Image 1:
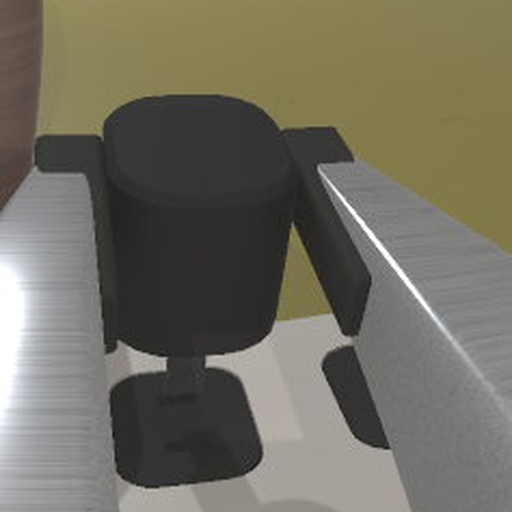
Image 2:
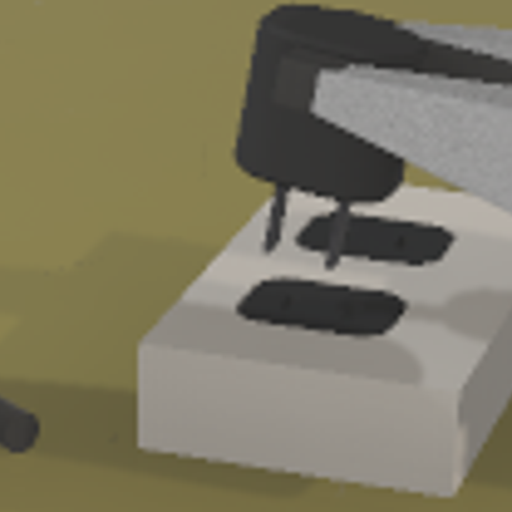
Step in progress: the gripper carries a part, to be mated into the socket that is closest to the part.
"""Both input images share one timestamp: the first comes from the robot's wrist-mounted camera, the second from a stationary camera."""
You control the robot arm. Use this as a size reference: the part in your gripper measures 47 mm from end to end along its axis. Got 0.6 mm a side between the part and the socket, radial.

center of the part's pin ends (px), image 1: (178, 366)
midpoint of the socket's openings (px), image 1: (182, 421)
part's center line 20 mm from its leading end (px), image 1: (186, 281)
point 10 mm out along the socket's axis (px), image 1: (181, 380)
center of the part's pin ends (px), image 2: (301, 257)
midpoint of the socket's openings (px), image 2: (322, 306)
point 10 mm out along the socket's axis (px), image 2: (324, 258)
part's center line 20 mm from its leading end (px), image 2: (319, 161)
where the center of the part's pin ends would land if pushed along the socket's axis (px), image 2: (299, 302)
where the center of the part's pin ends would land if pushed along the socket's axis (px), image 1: (179, 404)

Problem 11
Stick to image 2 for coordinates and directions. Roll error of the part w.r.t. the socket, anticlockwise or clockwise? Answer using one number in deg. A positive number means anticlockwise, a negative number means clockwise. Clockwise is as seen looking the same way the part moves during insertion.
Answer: 0

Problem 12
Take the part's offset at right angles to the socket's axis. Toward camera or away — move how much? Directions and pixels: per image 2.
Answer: 1 mm toward the camera.

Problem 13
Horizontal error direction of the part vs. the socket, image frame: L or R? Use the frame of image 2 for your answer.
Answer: L

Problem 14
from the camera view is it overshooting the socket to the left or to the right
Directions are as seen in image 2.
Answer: to the left

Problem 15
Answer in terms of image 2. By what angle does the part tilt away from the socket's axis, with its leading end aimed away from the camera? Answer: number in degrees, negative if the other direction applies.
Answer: -2

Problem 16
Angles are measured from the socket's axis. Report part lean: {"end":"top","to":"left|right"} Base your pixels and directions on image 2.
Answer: {"end":"top","to":"right"}

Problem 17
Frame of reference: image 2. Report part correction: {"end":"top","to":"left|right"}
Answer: {"end":"top","to":"left"}
